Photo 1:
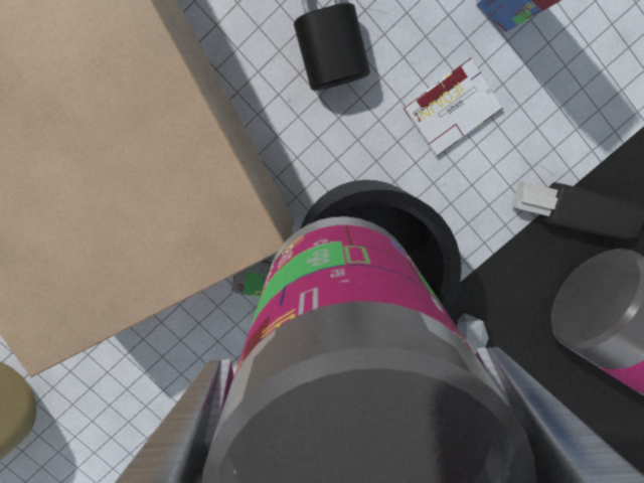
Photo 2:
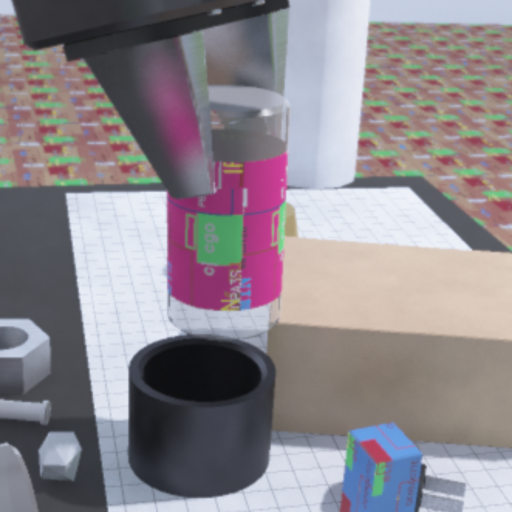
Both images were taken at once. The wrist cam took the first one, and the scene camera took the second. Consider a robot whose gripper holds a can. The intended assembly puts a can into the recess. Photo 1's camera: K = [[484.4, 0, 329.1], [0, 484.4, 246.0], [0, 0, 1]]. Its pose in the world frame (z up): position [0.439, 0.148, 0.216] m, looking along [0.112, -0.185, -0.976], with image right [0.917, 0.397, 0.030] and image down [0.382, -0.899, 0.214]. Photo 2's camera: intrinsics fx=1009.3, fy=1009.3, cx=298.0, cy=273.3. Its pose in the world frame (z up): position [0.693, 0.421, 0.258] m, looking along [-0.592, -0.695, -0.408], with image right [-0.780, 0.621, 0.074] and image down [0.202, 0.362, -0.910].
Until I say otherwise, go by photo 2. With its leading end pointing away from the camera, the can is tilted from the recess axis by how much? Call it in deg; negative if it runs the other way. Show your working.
Leading end at [224, 317]
50 mm back along its center line: [226, 207]
If it were straight, that would be at [229, 208]
The difference has a component of 1.1 px away from the camera
At about 0.86 px/mm, that's 1.1 / 0.86 = 1.3 mm
Its rear end leans asin(1.3 / 50) = 1° that way, so its leading end points toward the camera
Final answer: -1
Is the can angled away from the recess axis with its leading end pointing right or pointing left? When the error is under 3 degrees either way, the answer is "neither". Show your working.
Leading end at [224, 317]
50 mm back along its center line: [226, 207]
If it were straight, that would be at [229, 208]
The difference has a component of 3.0 px left
At about 2.46 px/mm, that's 3.0 / 2.46 = 1.2 mm
Its rear end leans asin(1.2 / 50) = 1° that way, so its leading end points right
Final answer: neither
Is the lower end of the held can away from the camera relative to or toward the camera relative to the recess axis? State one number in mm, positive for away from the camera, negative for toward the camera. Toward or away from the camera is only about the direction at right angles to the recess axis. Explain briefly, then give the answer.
Photo 2: leading end at [224, 317], recess at [202, 368]
Photo 1: leading end at [341, 287], recess at [377, 274]
Let g be the gap along the axis, d the offset away from photo 2's camera, and s the offset to the right in photo 2
s ≈ 8.0 mm
In photo 2 it looks 21.9 mm out along the axis: 0.87 g + 0.5 d - 0.01 s = 21.9
In photo 1 it looks -12.8 mm across the axis (right is positive): -0.99 d - 0.1 s = -12.8
Solving: g = 18.3 mm, d = 12.1 mm
Final answer: 12.1
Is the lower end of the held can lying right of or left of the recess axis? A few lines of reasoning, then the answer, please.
Leading end at [224, 317], recess at [202, 368]
Gap along the axis ≈ 18.4 mm
Pushed straight in, it lands at [222, 355]
Its miss has a component of 18.8 px right
Scale that way ≈ 2.34 px/mm
Offset = 18.8 / 2.34 = 8.0 mm
Final answer: right
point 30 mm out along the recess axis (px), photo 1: [389, 300]
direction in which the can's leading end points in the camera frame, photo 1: [-0.02, -0.25, 0.97]
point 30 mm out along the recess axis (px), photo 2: [205, 304]
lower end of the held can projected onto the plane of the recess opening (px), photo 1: [338, 272]
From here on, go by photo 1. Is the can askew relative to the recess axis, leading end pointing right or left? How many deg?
right, 1 degree
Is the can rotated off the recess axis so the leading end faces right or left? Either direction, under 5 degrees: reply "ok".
ok
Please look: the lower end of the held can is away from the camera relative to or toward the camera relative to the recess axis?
toward
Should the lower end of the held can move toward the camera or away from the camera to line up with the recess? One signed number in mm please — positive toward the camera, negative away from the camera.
-5.1
